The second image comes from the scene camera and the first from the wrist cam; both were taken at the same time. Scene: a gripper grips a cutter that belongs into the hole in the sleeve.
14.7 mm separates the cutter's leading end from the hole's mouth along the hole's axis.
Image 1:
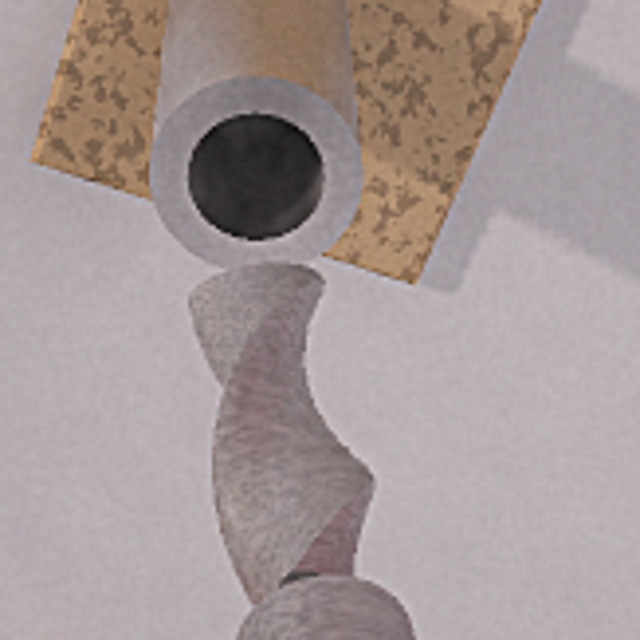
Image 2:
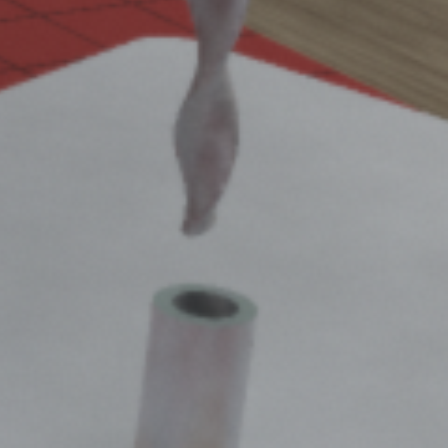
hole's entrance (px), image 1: (256, 178)
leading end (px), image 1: (256, 291)
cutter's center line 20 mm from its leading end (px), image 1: (281, 423)
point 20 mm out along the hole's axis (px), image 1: (255, 288)
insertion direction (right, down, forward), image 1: [-0.03, -0.58, 0.81]
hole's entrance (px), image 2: (205, 304)
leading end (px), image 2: (198, 223)
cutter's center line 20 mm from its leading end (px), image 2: (207, 119)
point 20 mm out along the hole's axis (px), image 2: (219, 200)
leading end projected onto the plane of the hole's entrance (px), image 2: (189, 300)
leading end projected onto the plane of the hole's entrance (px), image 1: (257, 211)
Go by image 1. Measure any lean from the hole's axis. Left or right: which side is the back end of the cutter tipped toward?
Right
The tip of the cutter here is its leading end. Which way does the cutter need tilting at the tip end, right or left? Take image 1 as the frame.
Right
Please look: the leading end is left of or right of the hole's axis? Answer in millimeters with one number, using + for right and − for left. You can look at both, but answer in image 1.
0.1
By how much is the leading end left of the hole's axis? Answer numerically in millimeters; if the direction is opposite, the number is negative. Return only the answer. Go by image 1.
-0.1
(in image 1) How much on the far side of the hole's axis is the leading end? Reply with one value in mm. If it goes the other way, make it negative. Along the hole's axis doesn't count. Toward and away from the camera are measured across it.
3.2
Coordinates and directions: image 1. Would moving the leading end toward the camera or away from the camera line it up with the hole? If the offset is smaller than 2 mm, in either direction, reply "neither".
toward
